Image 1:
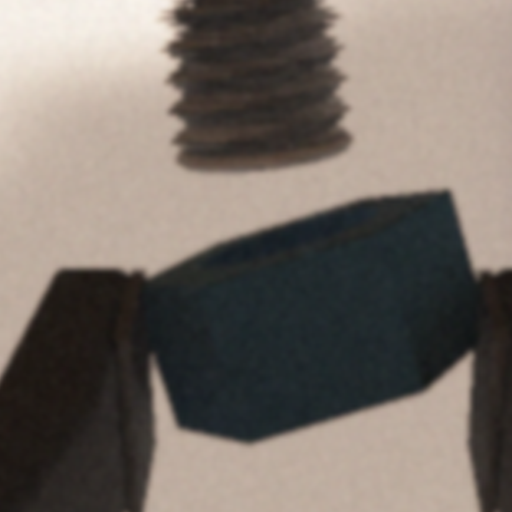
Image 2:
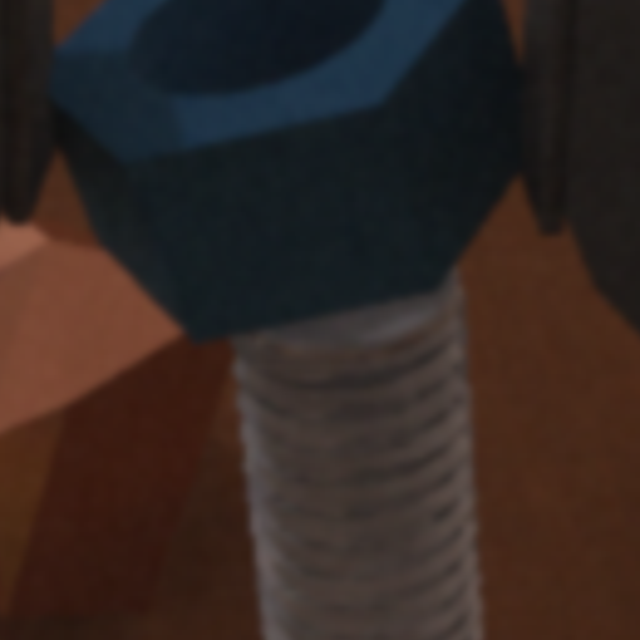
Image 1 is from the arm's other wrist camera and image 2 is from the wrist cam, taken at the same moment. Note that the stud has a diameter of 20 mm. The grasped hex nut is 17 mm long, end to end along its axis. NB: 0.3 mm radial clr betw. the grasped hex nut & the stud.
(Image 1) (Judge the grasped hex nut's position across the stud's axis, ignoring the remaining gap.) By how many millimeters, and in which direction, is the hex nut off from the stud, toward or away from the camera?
1.2 mm toward the camera
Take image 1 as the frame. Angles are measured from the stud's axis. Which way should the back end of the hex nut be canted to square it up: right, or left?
It should be canted left.
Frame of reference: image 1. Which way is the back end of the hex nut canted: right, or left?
It's canted right.
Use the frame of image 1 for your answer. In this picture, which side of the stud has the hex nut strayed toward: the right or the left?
It has strayed toward the right.
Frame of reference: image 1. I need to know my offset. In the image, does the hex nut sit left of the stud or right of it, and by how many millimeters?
Right of it, 1.7 mm
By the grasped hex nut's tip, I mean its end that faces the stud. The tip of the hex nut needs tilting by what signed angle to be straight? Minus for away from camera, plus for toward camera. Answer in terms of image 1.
+6°
